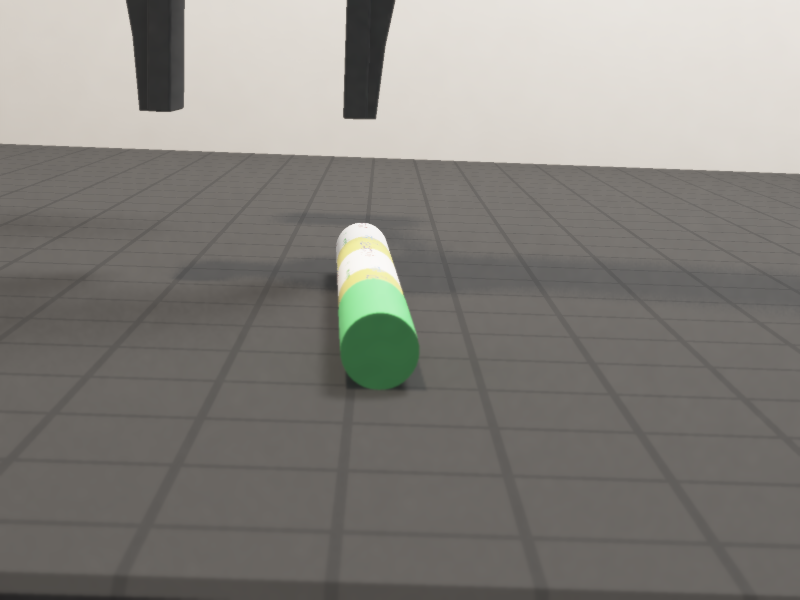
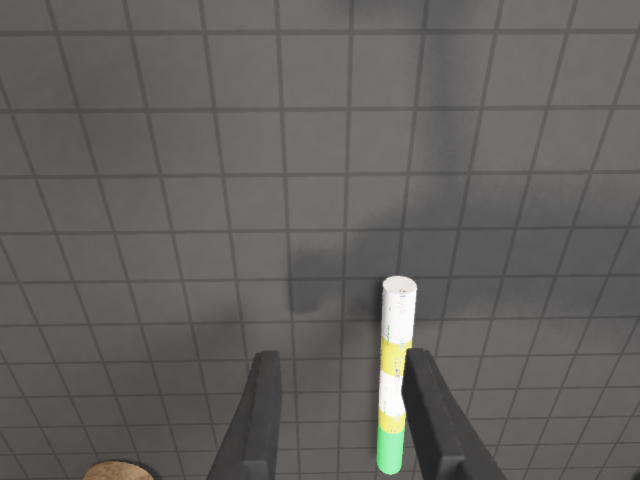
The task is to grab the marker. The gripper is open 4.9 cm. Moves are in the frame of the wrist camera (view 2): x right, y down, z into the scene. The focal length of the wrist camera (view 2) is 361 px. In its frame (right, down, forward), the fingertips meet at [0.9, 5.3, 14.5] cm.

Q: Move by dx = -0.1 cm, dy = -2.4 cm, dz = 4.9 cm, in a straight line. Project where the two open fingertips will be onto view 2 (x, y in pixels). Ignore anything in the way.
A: [289, 294] and [380, 292]

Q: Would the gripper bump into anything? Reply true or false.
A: true
